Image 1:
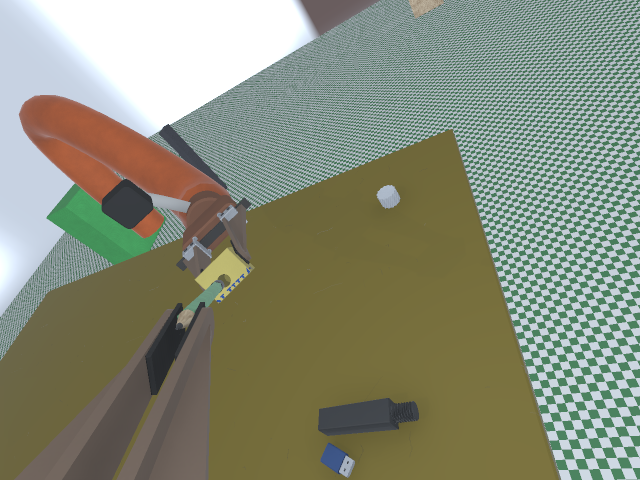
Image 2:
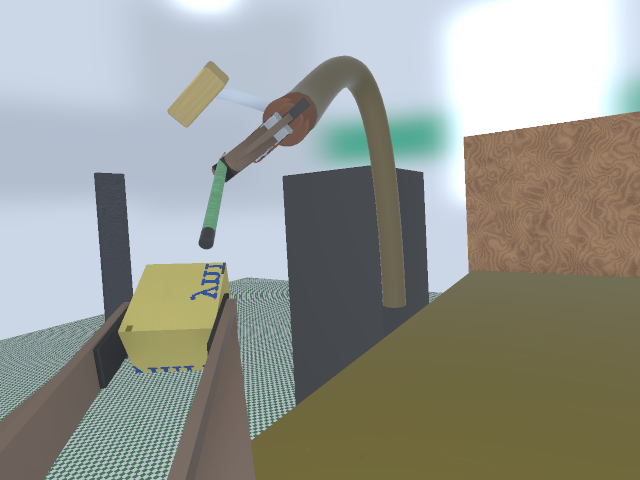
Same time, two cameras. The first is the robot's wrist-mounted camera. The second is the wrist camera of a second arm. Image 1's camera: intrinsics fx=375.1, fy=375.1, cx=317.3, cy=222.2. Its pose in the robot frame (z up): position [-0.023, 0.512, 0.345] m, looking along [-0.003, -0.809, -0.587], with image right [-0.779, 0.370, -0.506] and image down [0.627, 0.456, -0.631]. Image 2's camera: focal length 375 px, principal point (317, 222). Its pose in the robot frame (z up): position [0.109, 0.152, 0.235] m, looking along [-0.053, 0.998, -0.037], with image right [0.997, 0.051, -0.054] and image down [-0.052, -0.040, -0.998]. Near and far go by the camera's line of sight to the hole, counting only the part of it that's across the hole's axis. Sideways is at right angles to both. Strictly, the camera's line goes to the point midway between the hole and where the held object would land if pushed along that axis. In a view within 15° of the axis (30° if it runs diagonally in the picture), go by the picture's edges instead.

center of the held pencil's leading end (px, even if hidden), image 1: (218, 285)
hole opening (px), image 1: (224, 280)
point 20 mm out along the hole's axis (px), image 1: (218, 284)
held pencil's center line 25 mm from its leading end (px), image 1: (212, 291)
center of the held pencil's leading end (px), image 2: (205, 244)
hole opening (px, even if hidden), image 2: (197, 288)
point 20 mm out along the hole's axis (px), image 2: (205, 256)
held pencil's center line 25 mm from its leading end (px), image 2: (211, 216)
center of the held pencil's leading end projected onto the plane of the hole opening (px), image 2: (194, 289)
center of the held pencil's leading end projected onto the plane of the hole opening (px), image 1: (226, 279)

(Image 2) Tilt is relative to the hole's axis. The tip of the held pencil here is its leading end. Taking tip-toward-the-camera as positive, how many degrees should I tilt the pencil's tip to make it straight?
-3 degrees

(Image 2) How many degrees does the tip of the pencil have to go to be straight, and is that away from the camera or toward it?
3°, away from the camera

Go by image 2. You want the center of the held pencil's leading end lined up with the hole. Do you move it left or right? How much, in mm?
right, 1.2 mm

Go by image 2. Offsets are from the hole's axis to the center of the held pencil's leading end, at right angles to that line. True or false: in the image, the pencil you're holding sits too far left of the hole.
True

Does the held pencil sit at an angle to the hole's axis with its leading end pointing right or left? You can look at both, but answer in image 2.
right

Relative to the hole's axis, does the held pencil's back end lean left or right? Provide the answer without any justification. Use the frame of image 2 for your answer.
left

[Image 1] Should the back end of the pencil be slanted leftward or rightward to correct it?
It should be slanted leftward.

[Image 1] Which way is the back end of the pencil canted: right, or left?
It's canted right.
